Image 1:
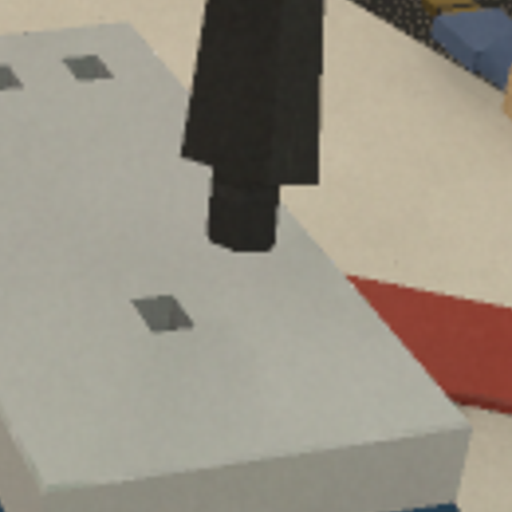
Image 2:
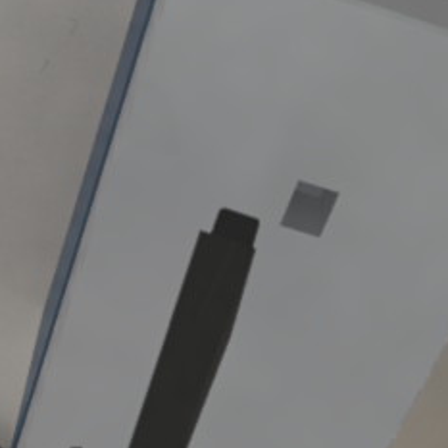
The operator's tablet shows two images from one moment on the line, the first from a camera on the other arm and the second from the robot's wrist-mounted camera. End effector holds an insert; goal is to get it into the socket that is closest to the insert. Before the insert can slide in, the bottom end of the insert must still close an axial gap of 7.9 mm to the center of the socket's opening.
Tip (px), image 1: (239, 247)
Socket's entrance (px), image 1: (162, 313)
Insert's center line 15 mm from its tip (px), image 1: (251, 123)
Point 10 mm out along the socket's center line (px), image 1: (171, 244)
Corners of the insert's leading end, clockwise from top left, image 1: (210, 242), (241, 241), (269, 251), (236, 252)
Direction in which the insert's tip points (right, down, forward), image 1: [-0.06, 0.98, 0.20]
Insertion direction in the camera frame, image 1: [-0.01, 0.84, 0.54]
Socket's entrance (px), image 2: (309, 209)
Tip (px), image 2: (237, 227)
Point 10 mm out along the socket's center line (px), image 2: (308, 255)
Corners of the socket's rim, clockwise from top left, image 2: (298, 180), (339, 192), (319, 237), (279, 225)
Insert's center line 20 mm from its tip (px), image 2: (190, 358)
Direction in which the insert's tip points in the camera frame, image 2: [0.27, -0.82, 0.50]
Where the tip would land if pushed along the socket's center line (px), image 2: (240, 191)
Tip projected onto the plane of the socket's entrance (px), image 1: (231, 301)

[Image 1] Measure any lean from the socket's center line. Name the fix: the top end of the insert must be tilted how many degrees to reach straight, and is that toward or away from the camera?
21 degrees toward the camera

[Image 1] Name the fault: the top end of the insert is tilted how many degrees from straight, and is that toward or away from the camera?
21 degrees away from the camera

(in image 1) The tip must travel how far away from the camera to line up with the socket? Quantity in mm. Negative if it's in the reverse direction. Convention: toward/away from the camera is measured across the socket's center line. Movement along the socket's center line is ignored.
-4.7

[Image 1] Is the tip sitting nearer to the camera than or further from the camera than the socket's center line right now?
Further

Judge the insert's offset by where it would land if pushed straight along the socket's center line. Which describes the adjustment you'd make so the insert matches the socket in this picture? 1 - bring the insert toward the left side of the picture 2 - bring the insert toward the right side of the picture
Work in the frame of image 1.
1

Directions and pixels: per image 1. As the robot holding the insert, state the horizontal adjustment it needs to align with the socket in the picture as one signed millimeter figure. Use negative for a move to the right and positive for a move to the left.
+7.9 mm

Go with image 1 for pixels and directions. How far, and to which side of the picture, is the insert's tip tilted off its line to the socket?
2° to the right

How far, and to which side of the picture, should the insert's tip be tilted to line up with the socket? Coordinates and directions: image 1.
2° to the left

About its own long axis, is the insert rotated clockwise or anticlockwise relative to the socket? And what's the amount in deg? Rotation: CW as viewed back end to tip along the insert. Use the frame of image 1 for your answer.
6° anticlockwise

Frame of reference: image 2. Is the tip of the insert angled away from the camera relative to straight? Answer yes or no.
no

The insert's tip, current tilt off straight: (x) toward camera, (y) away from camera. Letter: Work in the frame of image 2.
x
